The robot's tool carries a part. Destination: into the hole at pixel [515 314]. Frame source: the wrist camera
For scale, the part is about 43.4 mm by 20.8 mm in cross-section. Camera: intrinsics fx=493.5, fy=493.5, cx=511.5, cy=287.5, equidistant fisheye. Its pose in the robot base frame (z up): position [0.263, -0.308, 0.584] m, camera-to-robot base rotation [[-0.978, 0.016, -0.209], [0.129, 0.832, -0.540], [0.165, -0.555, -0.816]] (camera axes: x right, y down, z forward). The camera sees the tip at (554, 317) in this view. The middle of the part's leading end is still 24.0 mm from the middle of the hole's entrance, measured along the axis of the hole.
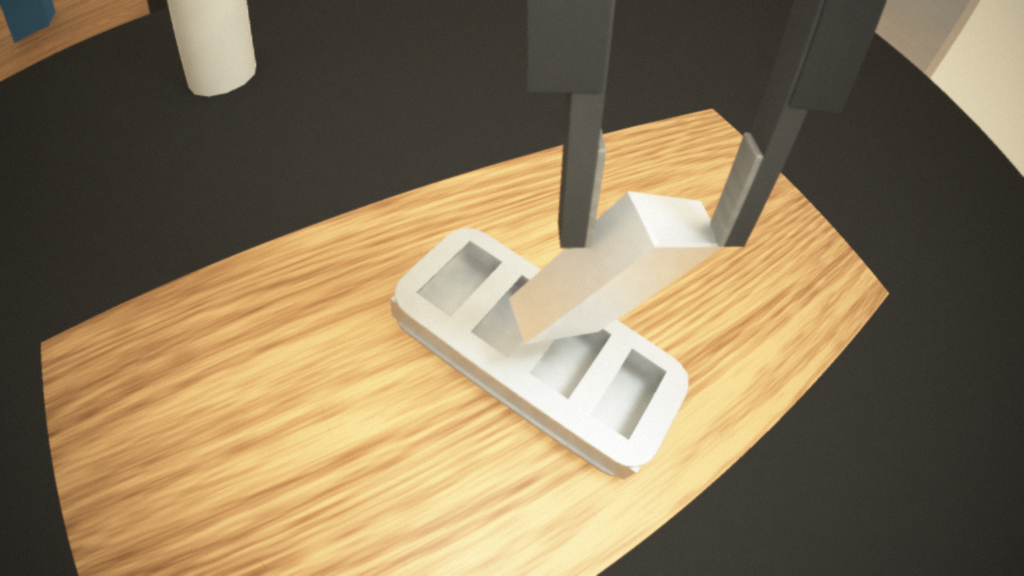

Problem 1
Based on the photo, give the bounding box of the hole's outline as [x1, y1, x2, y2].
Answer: [470, 274, 556, 358]
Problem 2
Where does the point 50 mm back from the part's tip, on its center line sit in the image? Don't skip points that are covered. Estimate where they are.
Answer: (629, 260)
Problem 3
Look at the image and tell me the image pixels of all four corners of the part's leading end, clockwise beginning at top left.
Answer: (510, 301), (580, 294), (594, 330), (524, 342)
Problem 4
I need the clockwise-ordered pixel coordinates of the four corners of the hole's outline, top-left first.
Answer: (521, 274), (556, 297), (507, 358), (470, 331)
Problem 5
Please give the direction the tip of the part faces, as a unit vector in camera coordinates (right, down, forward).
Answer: [-0.50, 0.47, 0.73]
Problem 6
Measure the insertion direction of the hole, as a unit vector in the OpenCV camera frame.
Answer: [-0.16, 0.55, 0.82]
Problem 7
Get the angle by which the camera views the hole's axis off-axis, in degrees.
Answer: 32.6°
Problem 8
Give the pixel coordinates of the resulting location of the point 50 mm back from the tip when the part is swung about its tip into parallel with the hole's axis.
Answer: (586, 247)
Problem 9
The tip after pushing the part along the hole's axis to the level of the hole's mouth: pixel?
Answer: (542, 342)
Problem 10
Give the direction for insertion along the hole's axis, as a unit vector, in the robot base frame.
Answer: [0.00, 0.00, -1.00]
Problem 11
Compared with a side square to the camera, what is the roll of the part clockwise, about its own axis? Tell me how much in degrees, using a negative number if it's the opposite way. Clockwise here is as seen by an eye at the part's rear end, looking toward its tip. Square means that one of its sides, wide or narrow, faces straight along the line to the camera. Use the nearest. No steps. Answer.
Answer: 21.7
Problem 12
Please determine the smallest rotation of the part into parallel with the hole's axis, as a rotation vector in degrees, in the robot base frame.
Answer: [4, 20, 0]
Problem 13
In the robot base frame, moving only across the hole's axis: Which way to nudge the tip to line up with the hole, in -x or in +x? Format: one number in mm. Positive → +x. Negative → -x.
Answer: 11.4
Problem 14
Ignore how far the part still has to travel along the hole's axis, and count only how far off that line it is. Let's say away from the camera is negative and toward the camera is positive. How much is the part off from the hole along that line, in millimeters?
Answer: +9.2 mm
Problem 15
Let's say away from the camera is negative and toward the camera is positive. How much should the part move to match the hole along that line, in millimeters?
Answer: -9.2 mm
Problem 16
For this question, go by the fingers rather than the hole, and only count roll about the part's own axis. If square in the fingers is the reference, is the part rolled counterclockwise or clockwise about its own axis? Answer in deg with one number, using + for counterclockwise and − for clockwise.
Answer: 20.8
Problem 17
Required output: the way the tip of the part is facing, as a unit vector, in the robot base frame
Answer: [0.35, -0.07, -0.94]
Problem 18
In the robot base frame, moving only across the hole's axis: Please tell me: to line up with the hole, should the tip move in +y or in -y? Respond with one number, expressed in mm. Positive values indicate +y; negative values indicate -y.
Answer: -16.2
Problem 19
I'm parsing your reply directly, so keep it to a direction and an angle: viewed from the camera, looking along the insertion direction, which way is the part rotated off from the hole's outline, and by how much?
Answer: clockwise 33.1°
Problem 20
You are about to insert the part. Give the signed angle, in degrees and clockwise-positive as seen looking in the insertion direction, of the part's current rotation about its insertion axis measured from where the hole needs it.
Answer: +33.1°
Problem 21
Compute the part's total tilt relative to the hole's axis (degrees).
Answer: 20.7°
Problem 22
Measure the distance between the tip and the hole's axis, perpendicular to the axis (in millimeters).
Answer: 19.8 mm
